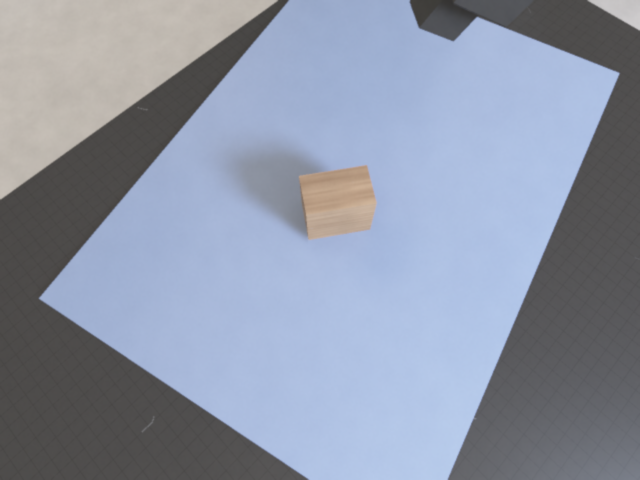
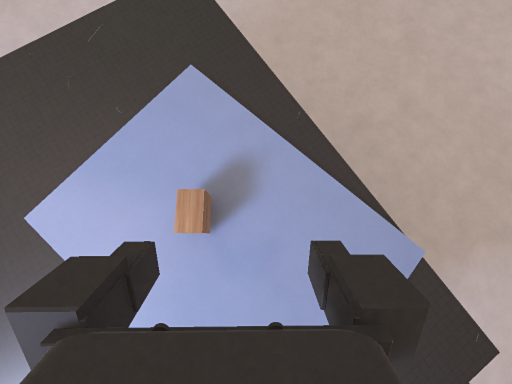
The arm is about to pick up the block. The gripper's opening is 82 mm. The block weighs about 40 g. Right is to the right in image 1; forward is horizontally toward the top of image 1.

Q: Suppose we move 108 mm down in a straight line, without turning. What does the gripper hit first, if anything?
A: Nothing
